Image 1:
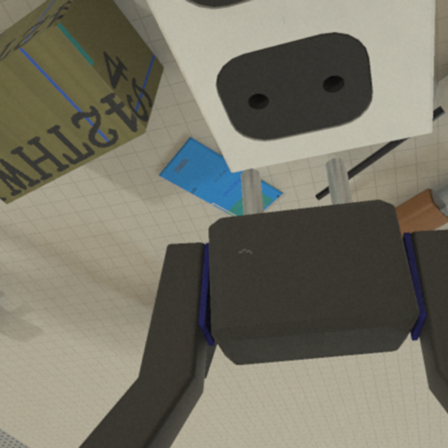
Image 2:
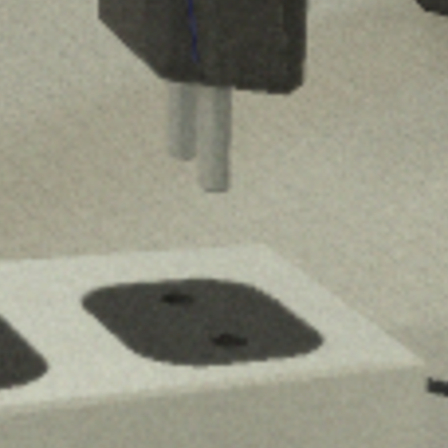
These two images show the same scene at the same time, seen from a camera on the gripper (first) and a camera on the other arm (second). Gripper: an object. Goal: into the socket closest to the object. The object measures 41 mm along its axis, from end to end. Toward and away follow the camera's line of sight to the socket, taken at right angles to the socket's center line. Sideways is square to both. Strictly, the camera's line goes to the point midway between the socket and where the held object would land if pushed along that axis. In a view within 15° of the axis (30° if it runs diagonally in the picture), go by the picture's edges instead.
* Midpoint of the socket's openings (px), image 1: [295, 93]

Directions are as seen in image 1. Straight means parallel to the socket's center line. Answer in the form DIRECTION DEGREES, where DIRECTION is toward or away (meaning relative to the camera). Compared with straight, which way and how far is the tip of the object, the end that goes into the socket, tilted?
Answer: toward 5

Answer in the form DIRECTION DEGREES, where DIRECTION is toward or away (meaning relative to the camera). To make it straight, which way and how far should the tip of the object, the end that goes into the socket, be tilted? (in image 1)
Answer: away 5
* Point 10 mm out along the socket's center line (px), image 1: [297, 122]

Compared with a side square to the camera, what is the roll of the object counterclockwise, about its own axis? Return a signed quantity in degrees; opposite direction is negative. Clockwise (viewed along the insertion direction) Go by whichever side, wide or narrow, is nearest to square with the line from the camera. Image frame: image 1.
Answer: -2
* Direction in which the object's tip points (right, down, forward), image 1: [-0.06, -0.88, 0.46]
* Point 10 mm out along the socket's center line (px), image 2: [199, 258]
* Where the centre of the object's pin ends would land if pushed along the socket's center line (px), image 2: [207, 324]

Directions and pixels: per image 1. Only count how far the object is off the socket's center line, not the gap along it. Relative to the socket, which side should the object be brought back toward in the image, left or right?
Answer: Right

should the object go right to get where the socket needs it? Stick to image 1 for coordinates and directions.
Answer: yes
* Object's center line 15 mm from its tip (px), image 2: [199, 69]
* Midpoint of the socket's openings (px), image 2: [203, 319]
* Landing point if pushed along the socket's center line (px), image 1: [286, 94]
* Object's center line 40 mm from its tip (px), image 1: [314, 341]

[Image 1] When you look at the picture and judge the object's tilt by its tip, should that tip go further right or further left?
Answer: The tip should go further right.

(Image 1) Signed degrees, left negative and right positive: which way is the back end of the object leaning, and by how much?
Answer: +2°

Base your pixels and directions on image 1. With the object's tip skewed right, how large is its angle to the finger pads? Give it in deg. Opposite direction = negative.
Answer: -4
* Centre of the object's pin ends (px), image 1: [292, 167]

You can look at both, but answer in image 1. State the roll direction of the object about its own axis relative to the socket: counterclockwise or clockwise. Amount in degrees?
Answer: Clockwise, 9°

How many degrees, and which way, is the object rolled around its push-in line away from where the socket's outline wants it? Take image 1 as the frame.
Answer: 9° clockwise.
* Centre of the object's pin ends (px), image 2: [197, 173]

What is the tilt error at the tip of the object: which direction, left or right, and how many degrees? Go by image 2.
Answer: Left, 4°

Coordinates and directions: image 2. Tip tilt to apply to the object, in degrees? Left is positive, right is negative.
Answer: -4°
